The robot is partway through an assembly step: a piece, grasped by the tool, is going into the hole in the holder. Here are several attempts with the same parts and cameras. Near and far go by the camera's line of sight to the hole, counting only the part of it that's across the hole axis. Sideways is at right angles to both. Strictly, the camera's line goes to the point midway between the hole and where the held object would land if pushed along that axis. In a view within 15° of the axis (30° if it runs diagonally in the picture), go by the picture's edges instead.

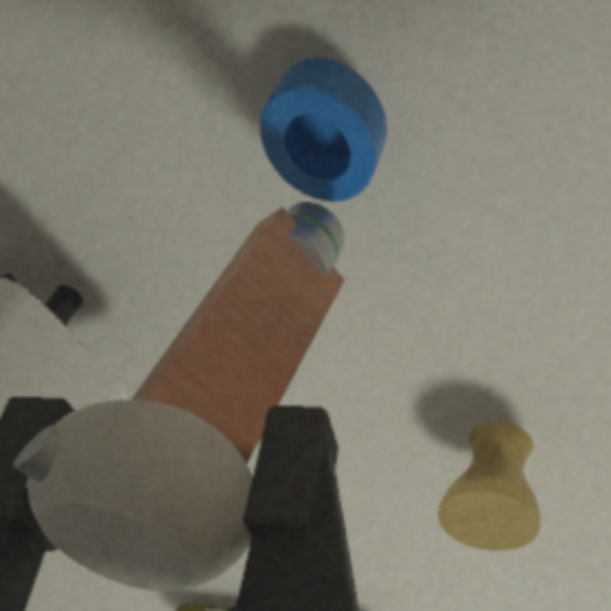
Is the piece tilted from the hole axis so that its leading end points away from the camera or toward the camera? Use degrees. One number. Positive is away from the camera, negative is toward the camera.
0
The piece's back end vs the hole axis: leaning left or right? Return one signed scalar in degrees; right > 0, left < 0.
-4

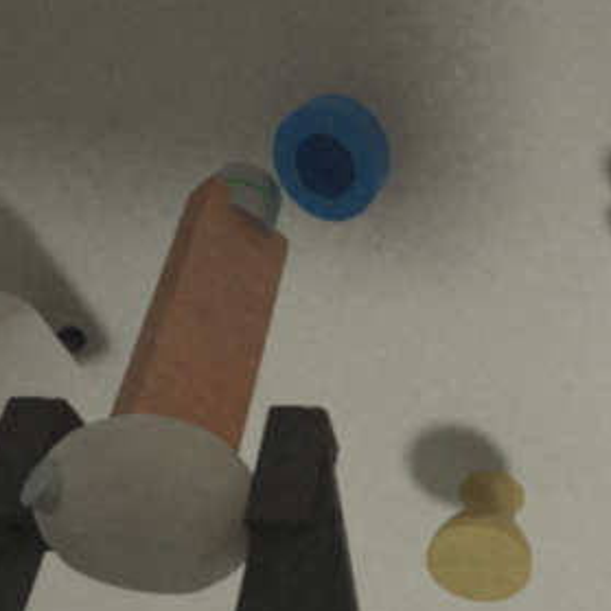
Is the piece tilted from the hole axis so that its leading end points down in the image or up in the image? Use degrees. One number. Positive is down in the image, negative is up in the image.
-20
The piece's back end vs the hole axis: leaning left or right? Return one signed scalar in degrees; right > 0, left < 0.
5

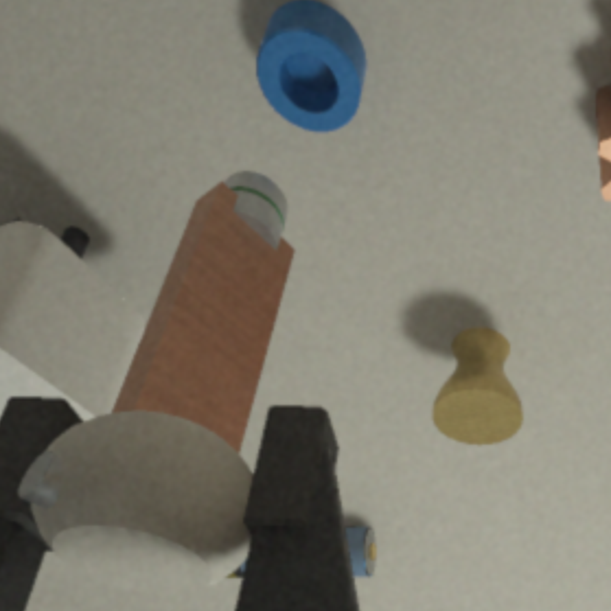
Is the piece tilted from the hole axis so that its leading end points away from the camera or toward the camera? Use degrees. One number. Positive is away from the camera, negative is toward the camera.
2
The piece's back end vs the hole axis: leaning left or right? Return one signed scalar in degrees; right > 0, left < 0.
-1

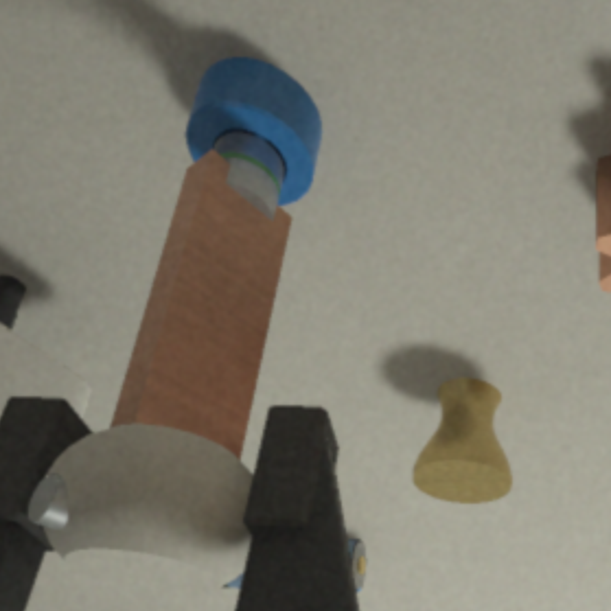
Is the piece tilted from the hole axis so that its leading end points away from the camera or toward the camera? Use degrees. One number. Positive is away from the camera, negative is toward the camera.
0
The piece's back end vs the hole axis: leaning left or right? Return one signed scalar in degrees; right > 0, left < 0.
0
